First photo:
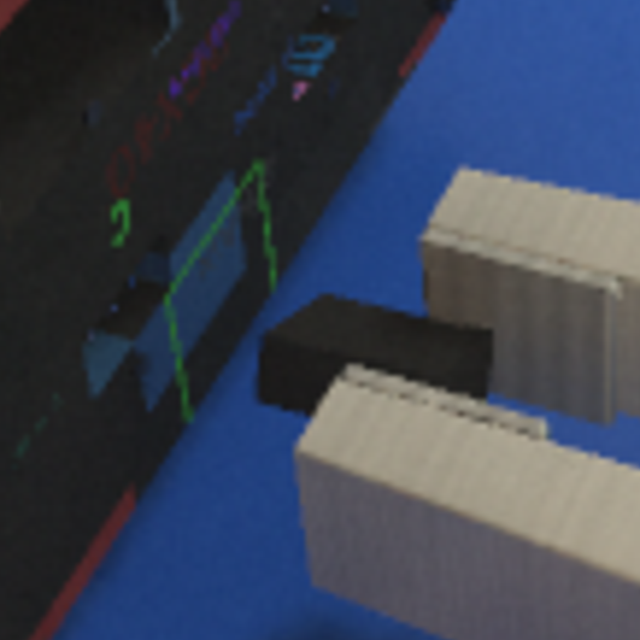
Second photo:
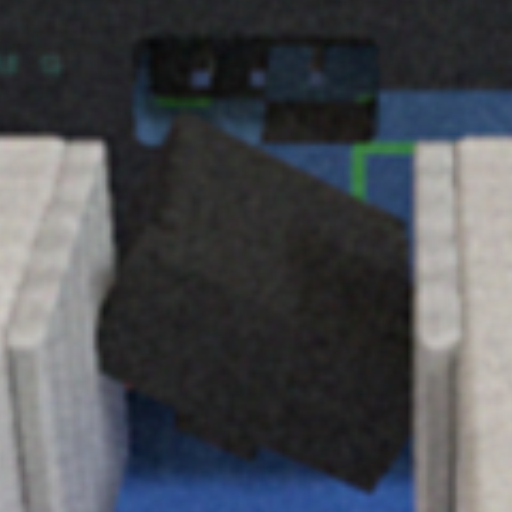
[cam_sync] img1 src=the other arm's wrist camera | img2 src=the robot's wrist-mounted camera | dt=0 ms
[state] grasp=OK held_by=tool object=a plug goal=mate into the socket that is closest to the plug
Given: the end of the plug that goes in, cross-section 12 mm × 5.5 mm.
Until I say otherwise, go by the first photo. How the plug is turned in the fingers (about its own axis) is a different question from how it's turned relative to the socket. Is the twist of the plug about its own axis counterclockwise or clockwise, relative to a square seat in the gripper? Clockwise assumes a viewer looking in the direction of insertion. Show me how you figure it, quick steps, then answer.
Across its leading end, its midline runs from [283, 379] to [292, 310]
Square in the fingers, that would run from [291, 369] to [284, 320]
So it's rolled about 30° clockwise
So: clockwise

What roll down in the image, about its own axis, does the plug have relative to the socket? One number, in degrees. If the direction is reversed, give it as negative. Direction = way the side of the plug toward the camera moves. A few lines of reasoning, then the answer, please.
Across its leading end, its midline runs from [283, 379] to [292, 310]
Matched to the socket, that would run from [291, 369] to [284, 320]
So it's rolled about 30° up in the image
So: -30

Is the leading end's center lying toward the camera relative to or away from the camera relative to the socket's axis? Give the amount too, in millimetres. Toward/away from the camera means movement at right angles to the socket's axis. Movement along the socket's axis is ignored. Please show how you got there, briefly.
The first photo: leading end at [288, 345], socket at [129, 314]
The second photo: leading end at [269, 210], socket at [256, 91]
Let g be the gap along the axis, d the offset away from the first photo's camera, and s the offset downward in the first photo
s ≈ -1.1 mm
In the first photo it looks 12.0 mm out along the axis: 0.91 g + 0.42 d = 12.0
In the second photo it looks 1.5 mm across the axis (right is positive): 0.75 d - 0.67 s = 1.5
Solving: g = 12.7 mm, d = 1.0 mm
So: away, 1.0 mm
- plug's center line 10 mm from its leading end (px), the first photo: [412, 376]
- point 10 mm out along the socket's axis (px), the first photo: [247, 348]
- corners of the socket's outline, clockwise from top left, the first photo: [164, 229], [173, 285], [93, 401], [81, 345]
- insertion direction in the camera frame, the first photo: [-0.93, -0.22, 0.30]
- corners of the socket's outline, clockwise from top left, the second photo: [129, 36], [379, 36], [380, 145], [137, 145]
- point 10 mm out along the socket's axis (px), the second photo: [242, 181]
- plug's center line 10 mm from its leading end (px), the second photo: [264, 323]
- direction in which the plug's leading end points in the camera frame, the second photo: [-0.04, -0.47, 0.88]
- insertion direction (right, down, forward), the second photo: [0.00, -0.47, 0.88]
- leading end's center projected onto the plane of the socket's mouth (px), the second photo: [285, 93]
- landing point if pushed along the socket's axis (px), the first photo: [138, 301]

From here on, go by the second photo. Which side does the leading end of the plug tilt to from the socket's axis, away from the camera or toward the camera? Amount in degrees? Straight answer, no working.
away, 1°
